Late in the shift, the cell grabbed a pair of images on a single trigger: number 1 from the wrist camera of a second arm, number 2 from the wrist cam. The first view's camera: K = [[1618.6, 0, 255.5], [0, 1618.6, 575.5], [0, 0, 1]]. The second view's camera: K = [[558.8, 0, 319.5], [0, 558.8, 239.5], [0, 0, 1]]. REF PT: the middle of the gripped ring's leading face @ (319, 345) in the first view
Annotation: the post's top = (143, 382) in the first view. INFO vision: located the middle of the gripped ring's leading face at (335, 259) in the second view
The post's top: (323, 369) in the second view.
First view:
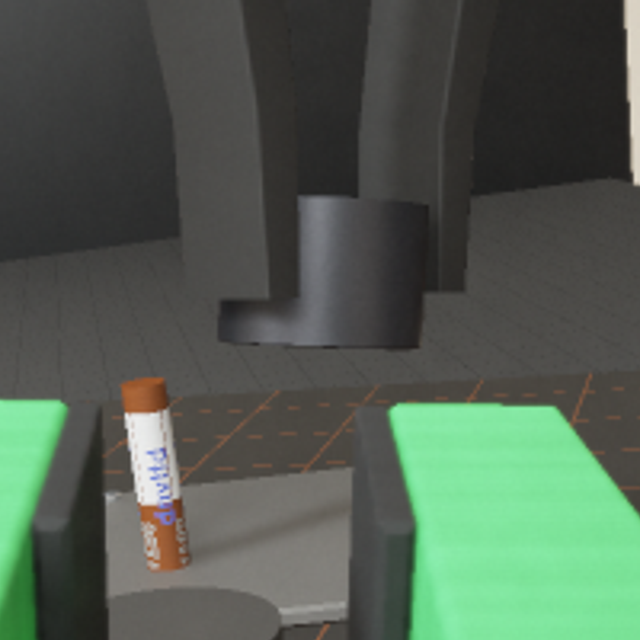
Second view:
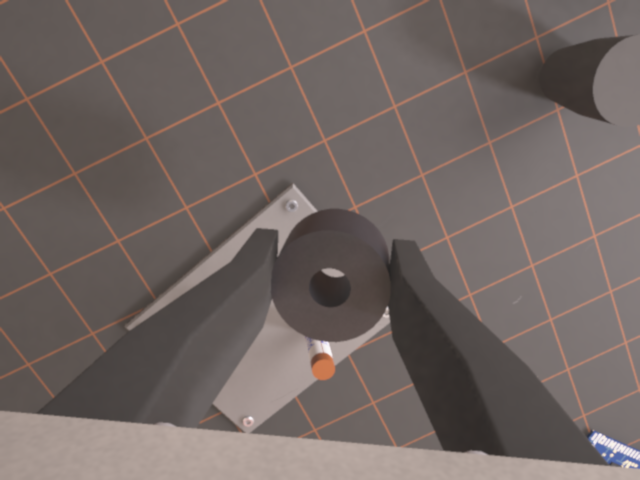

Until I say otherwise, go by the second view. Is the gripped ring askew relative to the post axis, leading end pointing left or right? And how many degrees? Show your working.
Leading end at (335, 259)
20 mm back along its center line: (330, 286)
If it were straight, that would be at (347, 287)
The difference has a component of 16.1 px left
At about 3.85 px/mm, that's 16.1 / 3.85 = 4.2 mm
Its back end leans asin(4.2 / 20) = 12° that way, so its leading end points right
Answer: Right, 12 deg
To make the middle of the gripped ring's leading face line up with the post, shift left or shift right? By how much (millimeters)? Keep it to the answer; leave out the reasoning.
Left, 13.6 mm
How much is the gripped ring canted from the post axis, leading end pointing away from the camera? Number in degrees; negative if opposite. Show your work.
Leading end at (335, 259)
20 mm back along its center line: (330, 286)
If it were straight, that would be at (347, 287)
The difference has a component of 4.9 px toward the camera
At about 3.5 px/mm, that's 4.9 / 3.5 = 1.4 mm
Its back end leans asin(1.4 / 20) = 4° that way, so its leading end points away from the camera
Answer: 4
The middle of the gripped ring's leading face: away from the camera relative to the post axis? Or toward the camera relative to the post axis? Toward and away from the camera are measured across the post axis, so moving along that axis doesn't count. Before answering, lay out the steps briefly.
The second view: leading end at (335, 259), post at (323, 369)
The first view: leading end at (319, 345), post at (143, 382)
Let g be the gap along the axis, d the offset away from the second view's camera, and s the offset to the right in the second view
s ≈ 13.6 mm
In the second view it looks -29.7 mm out along the axis: 0.54 g + 0.84 d - 0.06 s = -29.7
In the first view it looks 2.0 mm out along the axis: 0.98 g + 0.1 d - 0.17 s = 2.0
Solving: g = 8.5 mm, d = -39.8 mm
Answer: Toward
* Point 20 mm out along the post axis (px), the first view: (126, 266)
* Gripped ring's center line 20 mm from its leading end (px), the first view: (324, 211)
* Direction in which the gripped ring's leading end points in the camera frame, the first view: [-0.03, 0.99, 0.17]
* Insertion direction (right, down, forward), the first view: [0.12, 0.94, 0.32]
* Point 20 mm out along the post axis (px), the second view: (332, 406)
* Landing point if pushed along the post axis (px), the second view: (331, 249)
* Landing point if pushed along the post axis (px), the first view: (325, 399)
